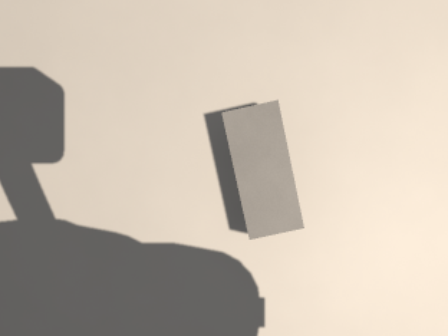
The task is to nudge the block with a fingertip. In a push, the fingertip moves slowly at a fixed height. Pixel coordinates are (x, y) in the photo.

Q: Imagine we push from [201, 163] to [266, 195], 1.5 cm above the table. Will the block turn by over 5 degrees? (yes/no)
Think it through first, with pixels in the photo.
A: In the photo, it goes mostly right.
The center of mass is at [264, 173].
The push's line passes below the center of mass.
Pushing right, below the center of mass, turns it counterclockwise.
Answer: yes
